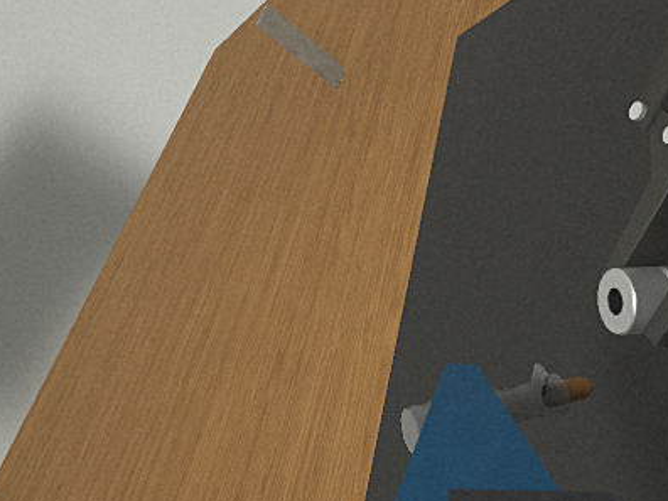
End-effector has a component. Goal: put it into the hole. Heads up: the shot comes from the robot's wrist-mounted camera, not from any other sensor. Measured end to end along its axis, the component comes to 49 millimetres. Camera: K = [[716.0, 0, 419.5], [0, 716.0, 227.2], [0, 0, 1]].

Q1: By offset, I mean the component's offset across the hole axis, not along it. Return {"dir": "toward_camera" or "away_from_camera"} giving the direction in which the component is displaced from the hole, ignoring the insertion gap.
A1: {"dir": "away_from_camera"}

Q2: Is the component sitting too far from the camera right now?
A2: Yes

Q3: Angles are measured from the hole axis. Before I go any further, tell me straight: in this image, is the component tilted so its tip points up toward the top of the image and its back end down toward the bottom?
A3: Yes

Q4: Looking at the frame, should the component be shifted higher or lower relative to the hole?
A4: Higher

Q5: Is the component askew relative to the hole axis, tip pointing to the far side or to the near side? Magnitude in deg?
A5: 5.6° to the far side

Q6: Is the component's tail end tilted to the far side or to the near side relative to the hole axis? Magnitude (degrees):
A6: 5.6° to the near side

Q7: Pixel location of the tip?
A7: (589, 385)

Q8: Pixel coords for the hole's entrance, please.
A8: (615, 301)

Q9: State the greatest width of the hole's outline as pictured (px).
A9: 26

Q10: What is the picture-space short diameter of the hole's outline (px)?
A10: 15

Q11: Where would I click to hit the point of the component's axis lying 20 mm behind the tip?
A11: (521, 403)

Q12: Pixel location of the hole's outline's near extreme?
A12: (622, 300)

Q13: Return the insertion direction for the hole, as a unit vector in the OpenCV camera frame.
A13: [0.95, -0.02, 0.31]

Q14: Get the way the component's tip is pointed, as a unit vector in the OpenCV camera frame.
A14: [0.90, -0.12, 0.42]

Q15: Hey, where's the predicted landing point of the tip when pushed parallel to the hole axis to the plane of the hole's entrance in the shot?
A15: (590, 385)

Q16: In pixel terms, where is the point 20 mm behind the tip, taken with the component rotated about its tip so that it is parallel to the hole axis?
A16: (515, 393)

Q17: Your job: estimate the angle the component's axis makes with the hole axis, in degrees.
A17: 8.7

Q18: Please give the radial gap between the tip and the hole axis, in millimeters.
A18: 25
